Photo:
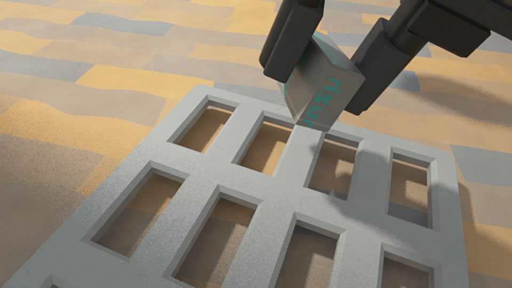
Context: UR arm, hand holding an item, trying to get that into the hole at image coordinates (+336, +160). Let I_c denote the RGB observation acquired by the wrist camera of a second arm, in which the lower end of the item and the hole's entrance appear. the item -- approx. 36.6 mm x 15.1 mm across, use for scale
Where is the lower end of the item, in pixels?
(297, 103)
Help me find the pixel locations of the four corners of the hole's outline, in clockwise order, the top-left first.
(326, 130), (360, 139), (348, 198), (308, 185)
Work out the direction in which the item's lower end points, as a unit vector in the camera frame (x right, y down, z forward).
[-0.40, 0.73, 0.56]
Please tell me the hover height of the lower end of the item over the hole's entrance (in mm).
27.6 mm
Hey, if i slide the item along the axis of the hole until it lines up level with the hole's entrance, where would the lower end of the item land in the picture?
(289, 147)
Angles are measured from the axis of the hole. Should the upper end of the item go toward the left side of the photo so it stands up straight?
Yes
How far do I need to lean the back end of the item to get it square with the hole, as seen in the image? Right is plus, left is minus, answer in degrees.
-18°
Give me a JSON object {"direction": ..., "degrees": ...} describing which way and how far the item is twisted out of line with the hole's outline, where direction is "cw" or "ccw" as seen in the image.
{"direction": "ccw", "degrees": 31}
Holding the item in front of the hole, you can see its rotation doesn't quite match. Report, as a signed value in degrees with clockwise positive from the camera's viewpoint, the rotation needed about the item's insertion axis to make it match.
+31 degrees
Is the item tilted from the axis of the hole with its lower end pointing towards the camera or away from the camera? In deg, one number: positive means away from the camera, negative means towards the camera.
-14
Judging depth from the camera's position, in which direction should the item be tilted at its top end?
Toward the camera's position
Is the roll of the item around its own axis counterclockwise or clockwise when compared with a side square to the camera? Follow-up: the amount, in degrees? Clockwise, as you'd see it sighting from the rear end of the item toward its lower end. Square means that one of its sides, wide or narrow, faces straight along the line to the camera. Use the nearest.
Counterclockwise, 32°
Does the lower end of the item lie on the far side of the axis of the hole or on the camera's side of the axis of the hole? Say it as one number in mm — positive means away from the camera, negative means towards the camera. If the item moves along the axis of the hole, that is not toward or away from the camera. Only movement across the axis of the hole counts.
+0.8
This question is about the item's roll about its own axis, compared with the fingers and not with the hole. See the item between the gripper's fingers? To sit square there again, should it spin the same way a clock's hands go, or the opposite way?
It should spin the same way as a clock's hands, by 19°.
